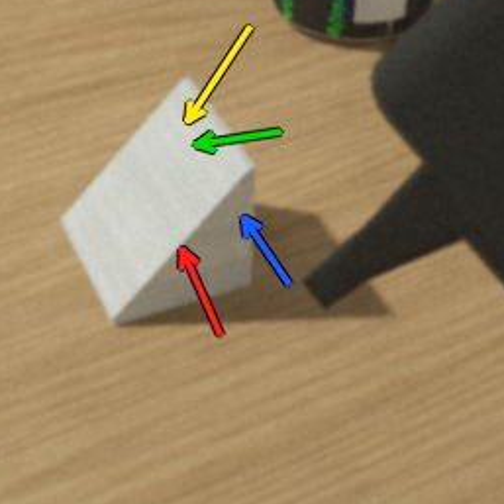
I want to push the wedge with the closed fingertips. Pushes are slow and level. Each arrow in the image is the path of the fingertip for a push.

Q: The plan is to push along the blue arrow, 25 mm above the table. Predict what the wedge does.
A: It slides, and turns counterclockwise by about 10° (seen from above).
